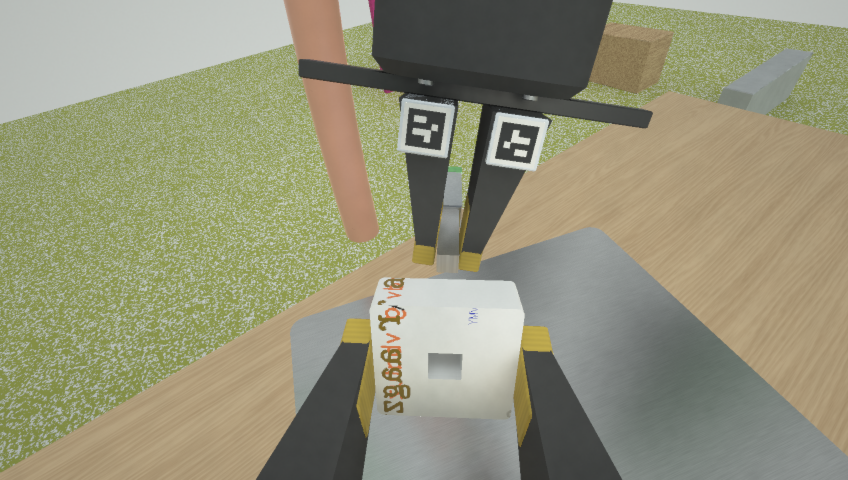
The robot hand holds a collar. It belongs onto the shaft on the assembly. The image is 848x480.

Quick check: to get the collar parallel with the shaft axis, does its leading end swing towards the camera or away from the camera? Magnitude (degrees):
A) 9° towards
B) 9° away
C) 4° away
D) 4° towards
A
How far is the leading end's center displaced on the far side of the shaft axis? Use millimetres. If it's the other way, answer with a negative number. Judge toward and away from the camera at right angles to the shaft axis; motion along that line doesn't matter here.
3.5
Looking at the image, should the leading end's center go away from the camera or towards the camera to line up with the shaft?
Towards
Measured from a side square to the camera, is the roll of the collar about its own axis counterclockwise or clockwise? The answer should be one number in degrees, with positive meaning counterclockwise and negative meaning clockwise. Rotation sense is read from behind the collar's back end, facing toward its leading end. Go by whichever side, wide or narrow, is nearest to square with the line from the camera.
-1
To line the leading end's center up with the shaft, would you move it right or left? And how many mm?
Right, 0.1 mm
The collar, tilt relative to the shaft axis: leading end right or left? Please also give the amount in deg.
Left, 1°
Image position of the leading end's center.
(445, 333)
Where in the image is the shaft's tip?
(447, 264)
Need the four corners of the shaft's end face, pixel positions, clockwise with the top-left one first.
(436, 254), (459, 255), (458, 273), (436, 272)
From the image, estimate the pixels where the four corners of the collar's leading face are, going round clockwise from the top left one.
(378, 276), (516, 280), (503, 383), (384, 379)
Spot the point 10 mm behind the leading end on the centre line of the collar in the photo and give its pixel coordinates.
(444, 355)
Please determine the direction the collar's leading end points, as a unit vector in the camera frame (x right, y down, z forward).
[0.05, -0.43, 0.90]
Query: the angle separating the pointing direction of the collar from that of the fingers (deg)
15°
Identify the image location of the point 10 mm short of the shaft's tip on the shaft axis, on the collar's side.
(447, 280)
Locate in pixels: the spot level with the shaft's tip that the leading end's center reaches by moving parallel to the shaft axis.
(447, 270)
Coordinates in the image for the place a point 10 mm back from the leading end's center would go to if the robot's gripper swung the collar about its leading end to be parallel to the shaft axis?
(444, 358)
